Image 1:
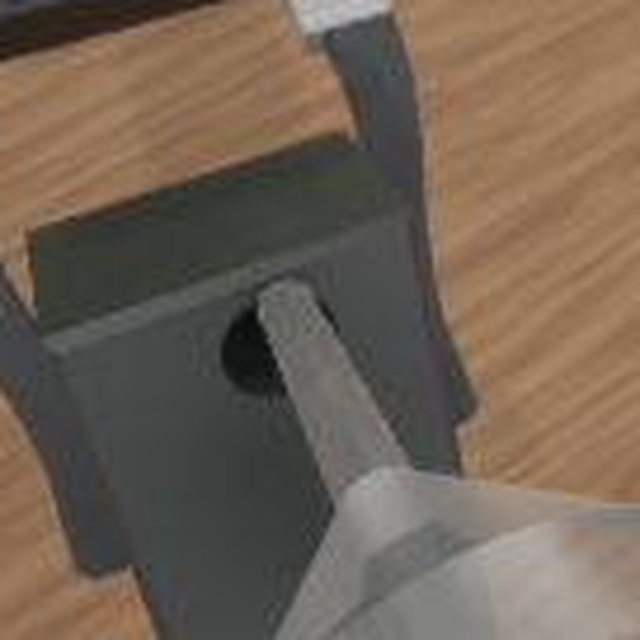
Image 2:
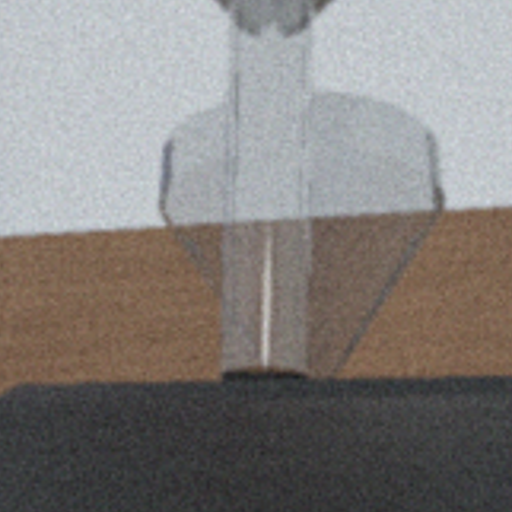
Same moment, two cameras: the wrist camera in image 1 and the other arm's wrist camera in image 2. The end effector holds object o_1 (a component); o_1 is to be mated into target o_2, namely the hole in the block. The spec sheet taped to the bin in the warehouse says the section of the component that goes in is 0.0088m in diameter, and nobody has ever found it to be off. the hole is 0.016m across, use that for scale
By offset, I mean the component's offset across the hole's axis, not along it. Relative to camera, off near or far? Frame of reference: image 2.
Near
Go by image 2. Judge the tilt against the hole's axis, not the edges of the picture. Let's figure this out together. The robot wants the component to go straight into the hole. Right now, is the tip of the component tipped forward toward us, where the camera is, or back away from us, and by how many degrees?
Forward toward us, 3.3 degrees.
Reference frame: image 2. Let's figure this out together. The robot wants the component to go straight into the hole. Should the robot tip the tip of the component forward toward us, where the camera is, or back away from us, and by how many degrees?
Back away from us, 3.3 degrees.
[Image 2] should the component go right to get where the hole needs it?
yes
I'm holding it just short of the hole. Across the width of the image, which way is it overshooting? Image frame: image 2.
To the left.
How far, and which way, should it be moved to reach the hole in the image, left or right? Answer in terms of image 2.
2.2 mm right
